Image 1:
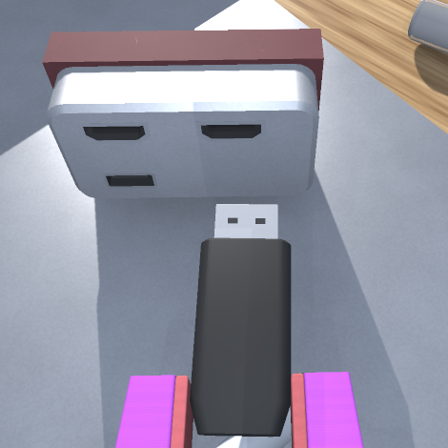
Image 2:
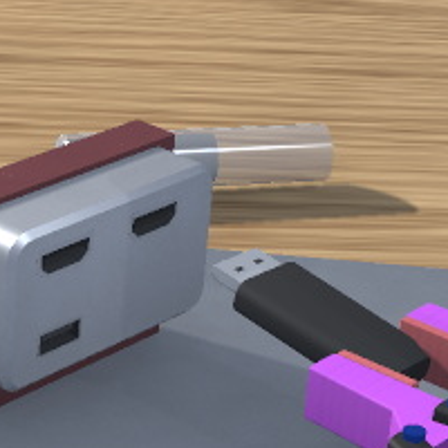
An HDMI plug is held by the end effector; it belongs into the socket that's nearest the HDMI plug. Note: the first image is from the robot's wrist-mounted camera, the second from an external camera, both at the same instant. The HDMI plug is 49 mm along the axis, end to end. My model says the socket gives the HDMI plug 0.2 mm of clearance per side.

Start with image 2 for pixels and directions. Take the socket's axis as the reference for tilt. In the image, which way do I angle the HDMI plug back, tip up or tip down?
Tip down
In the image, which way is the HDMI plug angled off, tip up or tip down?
Tip up
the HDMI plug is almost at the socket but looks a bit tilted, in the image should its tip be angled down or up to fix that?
its tip should be angled down.
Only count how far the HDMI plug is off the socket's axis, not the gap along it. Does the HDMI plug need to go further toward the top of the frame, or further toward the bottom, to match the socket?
Further toward the top
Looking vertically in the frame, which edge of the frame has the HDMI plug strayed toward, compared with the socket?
The bottom edge
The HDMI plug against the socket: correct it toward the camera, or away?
toward the camera
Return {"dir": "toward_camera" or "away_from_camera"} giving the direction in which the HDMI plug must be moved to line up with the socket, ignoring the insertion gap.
{"dir": "toward_camera"}
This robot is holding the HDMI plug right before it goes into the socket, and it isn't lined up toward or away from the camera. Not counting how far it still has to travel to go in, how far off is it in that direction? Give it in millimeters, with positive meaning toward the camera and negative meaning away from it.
-6 mm
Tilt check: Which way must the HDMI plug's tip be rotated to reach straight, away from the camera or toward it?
The tip must be rotated 3° away from the camera.
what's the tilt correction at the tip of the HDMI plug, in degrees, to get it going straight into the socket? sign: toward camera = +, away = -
-3°
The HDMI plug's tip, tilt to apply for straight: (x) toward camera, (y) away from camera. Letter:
y
